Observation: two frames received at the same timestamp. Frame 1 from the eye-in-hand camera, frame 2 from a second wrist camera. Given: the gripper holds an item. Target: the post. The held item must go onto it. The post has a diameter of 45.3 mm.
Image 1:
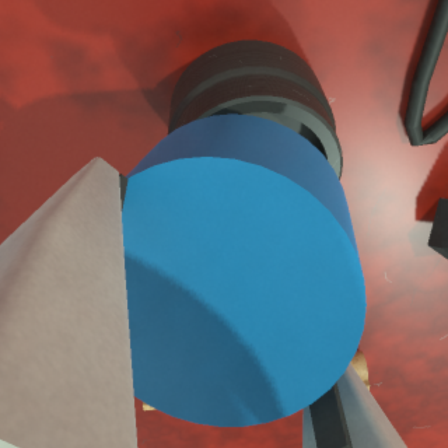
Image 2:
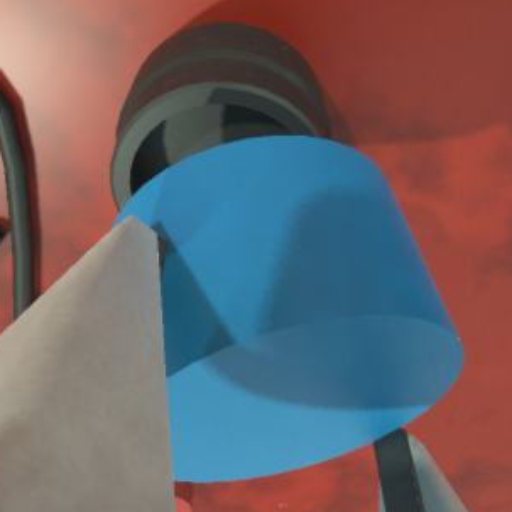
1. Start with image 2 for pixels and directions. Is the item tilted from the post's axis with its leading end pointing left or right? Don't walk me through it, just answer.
left
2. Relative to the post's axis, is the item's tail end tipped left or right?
right
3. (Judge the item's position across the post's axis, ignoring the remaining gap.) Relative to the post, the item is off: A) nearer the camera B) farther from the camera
A
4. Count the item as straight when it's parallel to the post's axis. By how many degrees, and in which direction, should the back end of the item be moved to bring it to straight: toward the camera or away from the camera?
16°, toward the camera
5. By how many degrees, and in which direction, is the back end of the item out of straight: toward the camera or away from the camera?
16°, away from the camera
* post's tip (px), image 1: [257, 174]
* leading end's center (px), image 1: [236, 222]
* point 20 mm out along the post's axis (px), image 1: [266, 226]
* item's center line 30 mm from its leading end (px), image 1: [215, 294]
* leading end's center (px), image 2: [256, 238]
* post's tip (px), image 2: [222, 187]
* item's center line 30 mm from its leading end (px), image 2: [295, 399]
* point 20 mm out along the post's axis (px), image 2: [218, 247]
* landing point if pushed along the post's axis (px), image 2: [255, 185]
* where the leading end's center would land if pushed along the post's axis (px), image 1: [231, 175]
